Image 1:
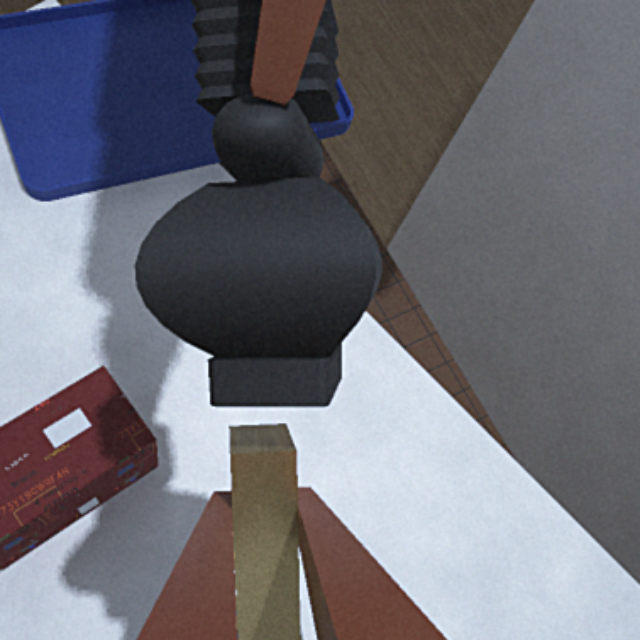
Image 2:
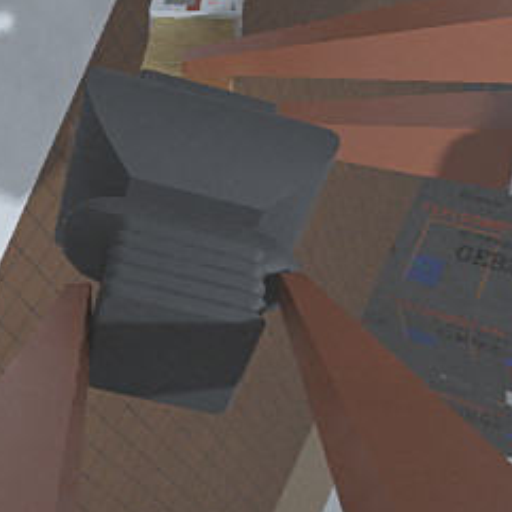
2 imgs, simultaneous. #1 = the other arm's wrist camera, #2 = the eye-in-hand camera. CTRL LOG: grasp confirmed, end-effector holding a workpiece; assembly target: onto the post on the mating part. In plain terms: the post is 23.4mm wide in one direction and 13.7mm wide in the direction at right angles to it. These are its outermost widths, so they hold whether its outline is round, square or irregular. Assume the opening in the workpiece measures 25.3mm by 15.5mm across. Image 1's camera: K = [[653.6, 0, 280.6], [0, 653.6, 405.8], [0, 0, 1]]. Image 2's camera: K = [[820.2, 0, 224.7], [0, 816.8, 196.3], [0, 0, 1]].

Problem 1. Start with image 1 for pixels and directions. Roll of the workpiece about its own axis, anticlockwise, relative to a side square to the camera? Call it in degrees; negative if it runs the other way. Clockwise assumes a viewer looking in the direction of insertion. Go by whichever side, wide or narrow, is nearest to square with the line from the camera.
-9.9
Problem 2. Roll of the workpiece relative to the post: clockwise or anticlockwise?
clockwise
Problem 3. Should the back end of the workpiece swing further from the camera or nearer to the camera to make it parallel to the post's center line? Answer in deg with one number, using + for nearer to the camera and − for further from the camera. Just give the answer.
0.2
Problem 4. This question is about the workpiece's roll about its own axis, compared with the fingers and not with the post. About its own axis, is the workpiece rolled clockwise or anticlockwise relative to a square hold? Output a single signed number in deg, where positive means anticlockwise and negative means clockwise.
-14.5
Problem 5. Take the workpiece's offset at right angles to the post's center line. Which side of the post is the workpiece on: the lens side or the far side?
the lens side
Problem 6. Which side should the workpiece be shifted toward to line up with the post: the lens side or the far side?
the far side
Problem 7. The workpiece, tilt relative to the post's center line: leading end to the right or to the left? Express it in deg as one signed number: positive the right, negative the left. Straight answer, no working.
0.5
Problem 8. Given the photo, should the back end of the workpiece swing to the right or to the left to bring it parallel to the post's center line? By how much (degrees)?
right, 0.5 degrees
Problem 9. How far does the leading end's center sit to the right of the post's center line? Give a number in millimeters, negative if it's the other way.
5.0
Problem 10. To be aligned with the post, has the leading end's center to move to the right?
no
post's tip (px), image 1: (260, 437)
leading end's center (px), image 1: (282, 390)
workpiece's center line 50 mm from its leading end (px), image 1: (273, 137)
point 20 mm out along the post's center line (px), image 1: (257, 346)
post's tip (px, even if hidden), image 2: (182, 120)
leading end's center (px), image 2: (198, 127)
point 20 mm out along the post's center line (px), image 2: (175, 163)
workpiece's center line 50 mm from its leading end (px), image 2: (180, 265)
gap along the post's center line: 11.2 mm
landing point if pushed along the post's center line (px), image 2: (201, 104)
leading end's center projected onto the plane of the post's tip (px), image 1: (283, 442)
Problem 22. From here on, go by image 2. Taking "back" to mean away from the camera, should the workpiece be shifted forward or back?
back
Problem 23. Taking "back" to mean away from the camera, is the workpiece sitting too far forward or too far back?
too far forward
